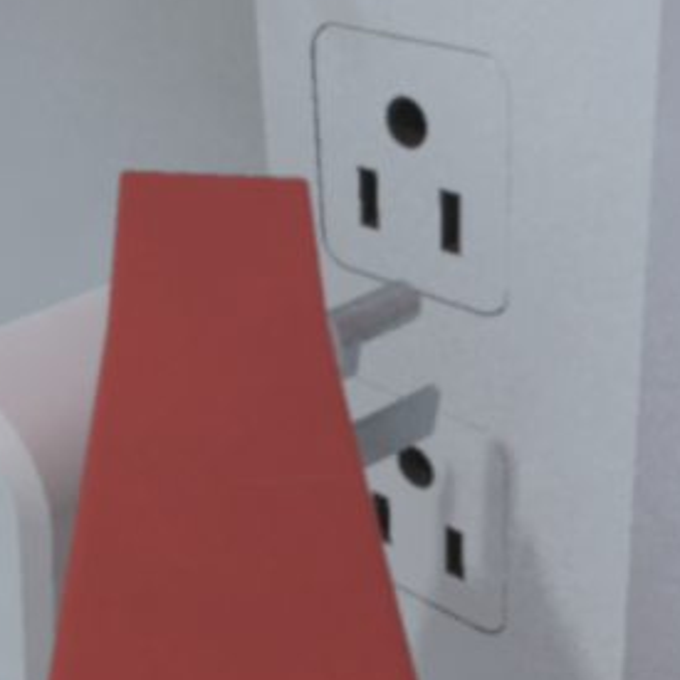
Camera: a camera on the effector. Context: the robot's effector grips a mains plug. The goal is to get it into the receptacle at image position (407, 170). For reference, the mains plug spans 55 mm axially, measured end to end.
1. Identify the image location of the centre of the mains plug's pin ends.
(401, 341)
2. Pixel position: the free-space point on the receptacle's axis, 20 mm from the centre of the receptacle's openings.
(289, 226)
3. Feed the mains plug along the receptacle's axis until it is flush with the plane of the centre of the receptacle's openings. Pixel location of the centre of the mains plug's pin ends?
(491, 290)
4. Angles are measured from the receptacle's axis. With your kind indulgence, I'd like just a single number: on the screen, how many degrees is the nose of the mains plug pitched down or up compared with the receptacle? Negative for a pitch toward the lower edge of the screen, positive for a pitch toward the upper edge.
-4°
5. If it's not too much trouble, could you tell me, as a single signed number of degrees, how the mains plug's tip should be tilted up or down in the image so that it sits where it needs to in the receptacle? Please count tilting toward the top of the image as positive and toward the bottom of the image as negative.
+4°
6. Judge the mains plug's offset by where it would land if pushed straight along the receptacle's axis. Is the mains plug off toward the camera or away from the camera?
toward the camera
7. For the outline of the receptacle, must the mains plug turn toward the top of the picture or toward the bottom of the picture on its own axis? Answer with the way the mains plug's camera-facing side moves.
up
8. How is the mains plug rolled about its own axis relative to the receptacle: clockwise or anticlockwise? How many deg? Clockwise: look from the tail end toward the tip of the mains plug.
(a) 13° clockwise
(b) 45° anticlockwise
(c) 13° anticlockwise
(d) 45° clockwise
a
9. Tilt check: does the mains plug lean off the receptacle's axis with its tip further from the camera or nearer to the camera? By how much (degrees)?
nearer, 5°
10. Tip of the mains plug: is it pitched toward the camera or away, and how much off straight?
Toward, 5°
